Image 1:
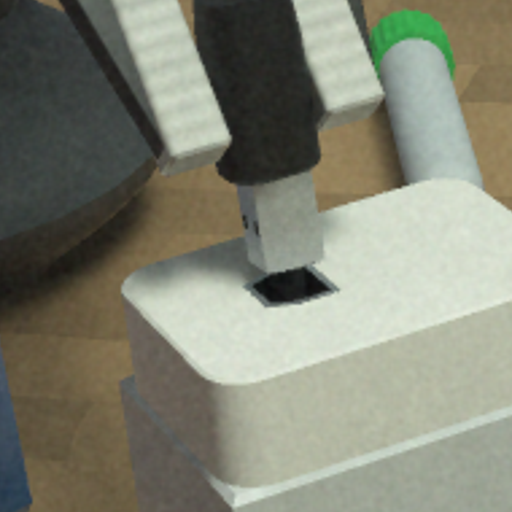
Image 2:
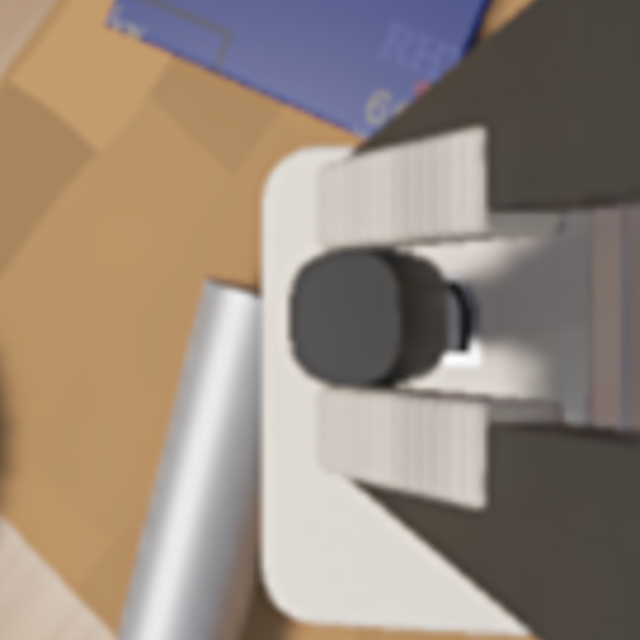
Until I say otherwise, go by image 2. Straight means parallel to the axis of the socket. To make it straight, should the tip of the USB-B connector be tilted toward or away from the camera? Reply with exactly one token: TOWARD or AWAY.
TOWARD
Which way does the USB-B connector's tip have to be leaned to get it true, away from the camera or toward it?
Toward
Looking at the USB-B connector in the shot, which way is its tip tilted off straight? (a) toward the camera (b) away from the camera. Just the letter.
b
